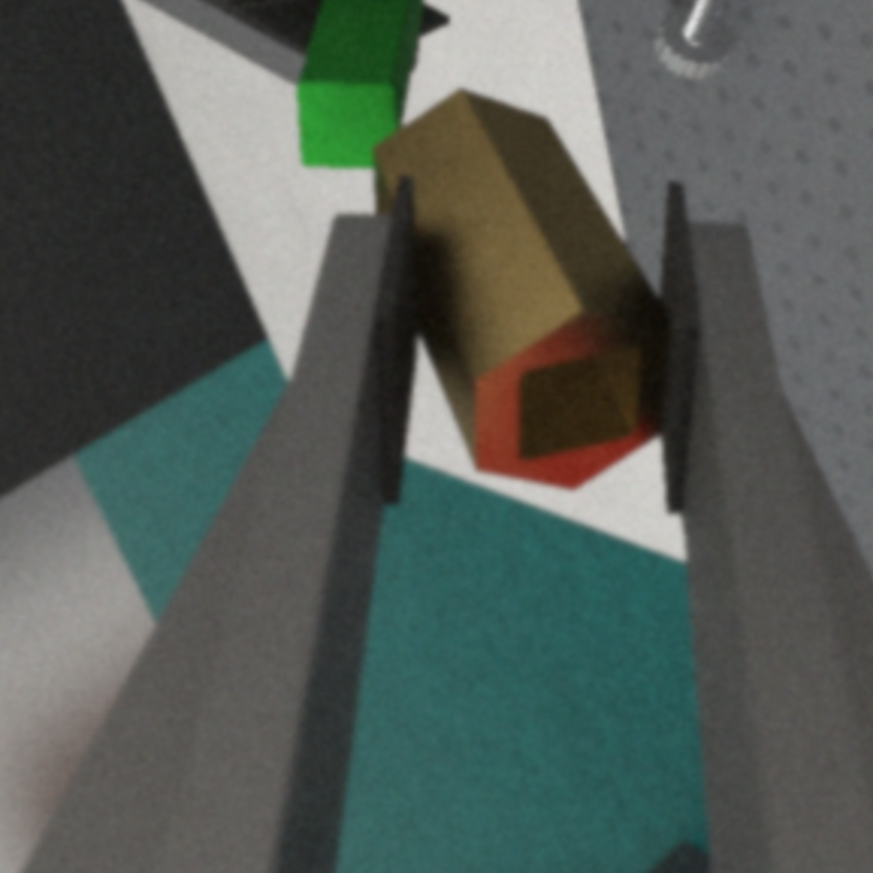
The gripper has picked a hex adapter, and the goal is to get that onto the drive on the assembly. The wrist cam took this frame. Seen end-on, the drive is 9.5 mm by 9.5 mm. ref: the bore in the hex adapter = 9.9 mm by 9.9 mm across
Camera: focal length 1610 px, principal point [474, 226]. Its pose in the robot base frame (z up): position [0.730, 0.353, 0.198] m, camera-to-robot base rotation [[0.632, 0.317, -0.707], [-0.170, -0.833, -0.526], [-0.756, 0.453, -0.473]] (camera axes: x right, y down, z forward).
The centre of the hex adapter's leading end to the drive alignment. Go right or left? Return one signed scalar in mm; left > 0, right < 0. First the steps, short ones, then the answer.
Leading end at [460, 173], drive at [346, 127]
Gap along the axis ≈ 7.8 mm
Pushed straight on, it lands at [464, 132]
Its miss has a component of 117.4 px right
Scale that way ≈ 10.27 px/mm
Offset = 117.4 / 10.27 = 11.4 mm
Answer: 11.4

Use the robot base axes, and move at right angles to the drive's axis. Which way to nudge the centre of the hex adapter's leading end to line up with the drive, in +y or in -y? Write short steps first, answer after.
Move right ≈ -11.4 mm, along [0.64, -0.33, -0.69]
Move away from the camera ≈ 1.7 mm, along [-0.23, -0.94, 0.25]
y: -11.4 × -0.33 + 1.7 × -0.94 = 2.2 mm
Answer: +y

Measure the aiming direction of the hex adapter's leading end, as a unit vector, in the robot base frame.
[-0.91, 0.13, -0.40]

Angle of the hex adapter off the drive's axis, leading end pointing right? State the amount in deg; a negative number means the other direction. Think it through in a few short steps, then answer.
Leading end at [460, 173]
30 mm back along its center line: [567, 384]
If it were straight, that would be at [439, 371]
The difference has a component of 131.0 px right
At about 12.71 px/mm, that's 131.0 / 12.71 = 10.3 mm
Its back end leans asin(10.3 / 30) = 20° that way, so its leading end points left
Answer: -20

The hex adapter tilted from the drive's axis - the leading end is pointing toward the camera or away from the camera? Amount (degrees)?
1° toward

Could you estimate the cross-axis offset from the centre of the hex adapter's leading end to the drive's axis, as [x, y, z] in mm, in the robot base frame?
[-7.7, 2.3, 8.3]

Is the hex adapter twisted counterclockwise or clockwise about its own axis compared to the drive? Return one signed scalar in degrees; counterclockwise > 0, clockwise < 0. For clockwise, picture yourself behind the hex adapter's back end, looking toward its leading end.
1

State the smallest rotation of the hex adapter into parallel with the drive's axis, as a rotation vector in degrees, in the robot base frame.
[-5, -19, 6]
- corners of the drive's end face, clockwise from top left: [295, 82], [394, 85], [396, 170], [300, 167]
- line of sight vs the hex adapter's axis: 39°
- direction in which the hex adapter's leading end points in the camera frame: [-0.29, -0.58, 0.76]
